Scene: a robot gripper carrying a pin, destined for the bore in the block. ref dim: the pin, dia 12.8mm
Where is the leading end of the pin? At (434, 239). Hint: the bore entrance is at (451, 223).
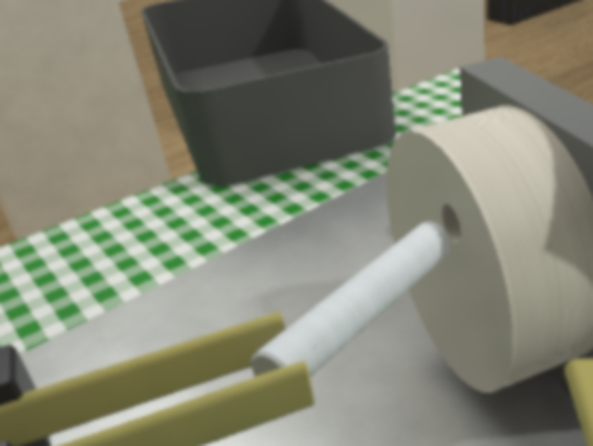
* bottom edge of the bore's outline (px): (457, 242)
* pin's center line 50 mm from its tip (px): (342, 316)
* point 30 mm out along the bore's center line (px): (367, 249)
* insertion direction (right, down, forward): [0.91, -0.29, 0.30]
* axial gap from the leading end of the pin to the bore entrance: 9.4 mm
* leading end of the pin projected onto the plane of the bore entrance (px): (460, 231)

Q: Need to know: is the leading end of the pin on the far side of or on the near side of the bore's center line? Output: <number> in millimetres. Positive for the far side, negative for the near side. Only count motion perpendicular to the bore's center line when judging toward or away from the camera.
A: -5.4

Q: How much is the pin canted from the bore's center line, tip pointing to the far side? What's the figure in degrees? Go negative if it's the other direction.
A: 32

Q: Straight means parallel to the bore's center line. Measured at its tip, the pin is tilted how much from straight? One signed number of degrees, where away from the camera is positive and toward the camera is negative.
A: +32°

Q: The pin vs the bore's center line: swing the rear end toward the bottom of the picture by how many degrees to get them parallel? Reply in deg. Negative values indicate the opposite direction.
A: -13

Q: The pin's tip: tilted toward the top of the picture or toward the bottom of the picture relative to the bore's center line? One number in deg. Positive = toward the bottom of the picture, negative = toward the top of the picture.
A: -13
